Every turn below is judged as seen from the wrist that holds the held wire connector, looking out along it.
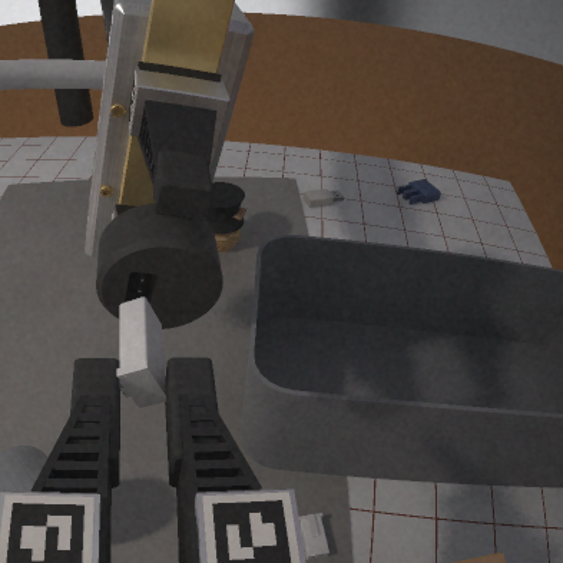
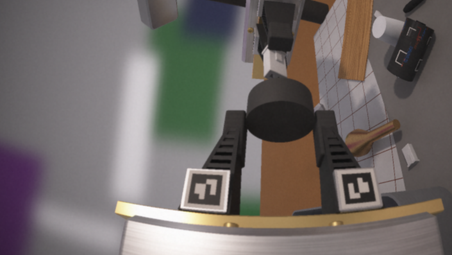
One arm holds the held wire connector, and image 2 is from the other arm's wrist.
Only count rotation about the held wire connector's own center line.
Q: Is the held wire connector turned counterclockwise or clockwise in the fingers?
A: counterclockwise
